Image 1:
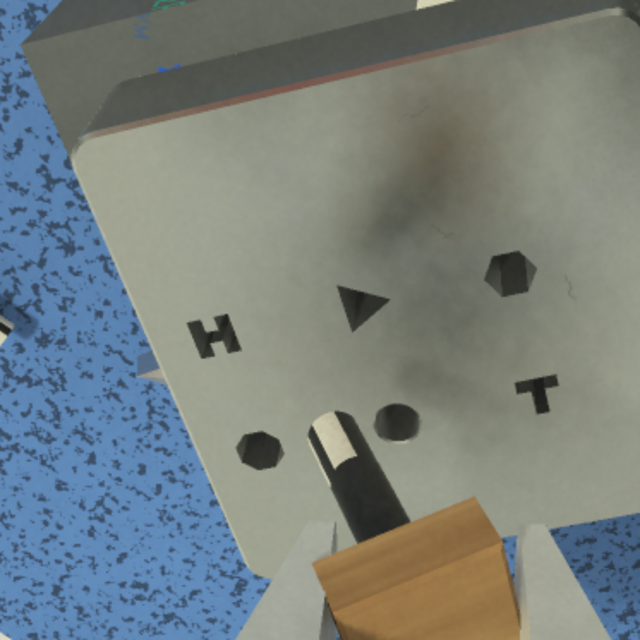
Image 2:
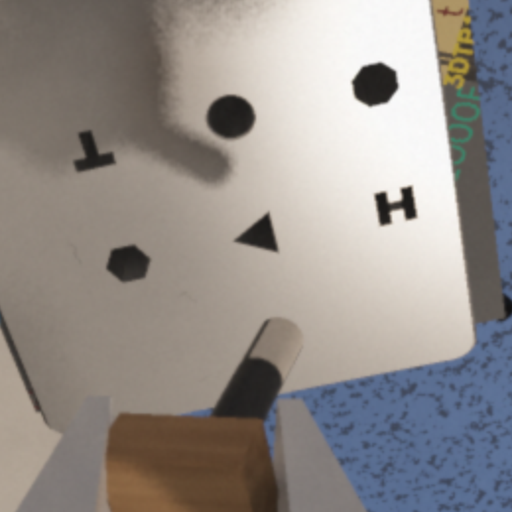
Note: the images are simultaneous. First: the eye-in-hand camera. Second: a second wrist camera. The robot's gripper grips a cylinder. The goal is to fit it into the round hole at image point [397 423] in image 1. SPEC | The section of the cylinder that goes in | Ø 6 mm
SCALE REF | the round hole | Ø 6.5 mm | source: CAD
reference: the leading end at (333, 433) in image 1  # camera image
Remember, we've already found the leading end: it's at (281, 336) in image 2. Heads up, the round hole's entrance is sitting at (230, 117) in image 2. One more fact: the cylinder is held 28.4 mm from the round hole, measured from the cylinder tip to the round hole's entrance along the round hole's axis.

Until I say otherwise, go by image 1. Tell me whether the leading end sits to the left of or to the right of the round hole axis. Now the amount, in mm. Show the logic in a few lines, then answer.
Leading end at (333, 433), round hole at (397, 423)
Gap along the axis ≈ 28.4 mm
Pushed straight in, it lands at (350, 313)
Its miss has a component of 58.2 px left
Scale that way ≈ 7.22 px/mm
Offset = 58.2 / 7.22 = 8.1 mm
So: 8.1 mm left
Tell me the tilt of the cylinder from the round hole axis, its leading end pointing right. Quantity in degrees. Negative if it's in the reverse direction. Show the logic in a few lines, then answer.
Leading end at (333, 433)
30 mm back along its center line: (417, 598)
If it were straight, that would be at (306, 611)
The difference has a component of 108.9 px right
At about 10.38 px/mm, that's 108.9 / 10.38 = 10.5 mm
Its tail end leans asin(10.5 / 30) = 20° that way, so its leading end points left
So: -20
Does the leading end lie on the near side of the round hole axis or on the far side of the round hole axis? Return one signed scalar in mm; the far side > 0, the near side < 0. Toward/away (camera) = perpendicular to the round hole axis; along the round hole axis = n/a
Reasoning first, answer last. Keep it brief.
Image 1: leading end at (333, 433), round hole at (397, 423)
Image 2: leading end at (281, 336), round hole at (230, 117)
Let g be the gap along the axis, d the offset away from image 1's camera, and s the offset to the right in image 1
s ≈ -8.1 mm
In image 1 it looks 1.6 mm out along the axis: 0.56 g + 0.83 d + 0.03 s = 1.6
In image 2 it looks 28.3 mm out along the axis: 0.41 g - 0.9 d - 0.18 s = 28.3
Solving: g = 28.4 mm, d = -16.9 mm
So: -16.9
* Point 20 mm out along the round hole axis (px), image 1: (391, 510)
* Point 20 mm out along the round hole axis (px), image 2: (235, 182)
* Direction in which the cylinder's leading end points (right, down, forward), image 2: [0.34, -0.52, 0.78]
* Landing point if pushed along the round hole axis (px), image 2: (269, 228)
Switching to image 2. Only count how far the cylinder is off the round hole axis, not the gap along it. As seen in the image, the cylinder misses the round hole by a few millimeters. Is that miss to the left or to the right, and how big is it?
To the right, 4.0 mm
